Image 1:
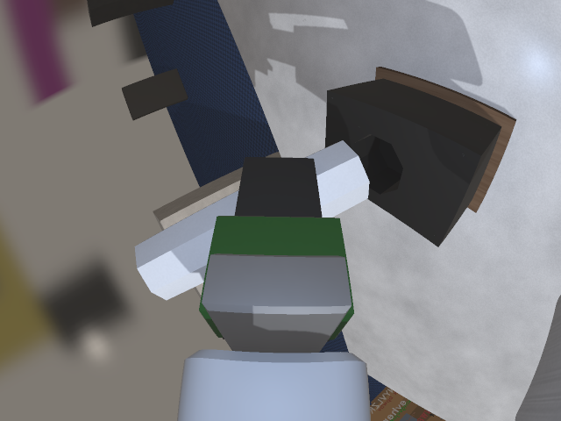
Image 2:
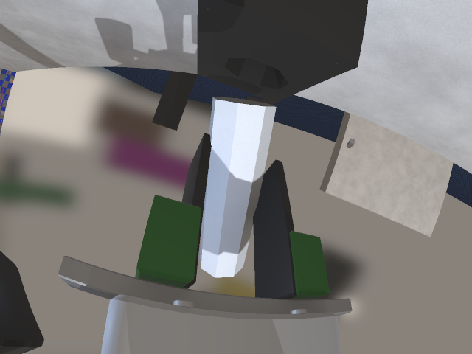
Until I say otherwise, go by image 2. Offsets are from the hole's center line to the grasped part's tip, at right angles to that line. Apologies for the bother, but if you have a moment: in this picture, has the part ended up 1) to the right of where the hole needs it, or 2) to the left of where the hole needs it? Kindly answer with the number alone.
2
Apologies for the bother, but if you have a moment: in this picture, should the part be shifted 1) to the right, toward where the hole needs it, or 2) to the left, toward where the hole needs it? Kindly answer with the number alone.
1
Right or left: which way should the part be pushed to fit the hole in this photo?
It should be pushed to the right.
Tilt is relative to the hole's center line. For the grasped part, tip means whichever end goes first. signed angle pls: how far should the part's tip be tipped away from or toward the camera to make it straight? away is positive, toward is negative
+18°
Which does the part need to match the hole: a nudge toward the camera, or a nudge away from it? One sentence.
It needs a nudge toward the camera.
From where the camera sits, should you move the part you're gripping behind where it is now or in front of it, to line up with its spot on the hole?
In front
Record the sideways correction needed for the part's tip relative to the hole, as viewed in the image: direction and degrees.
Right, 12°
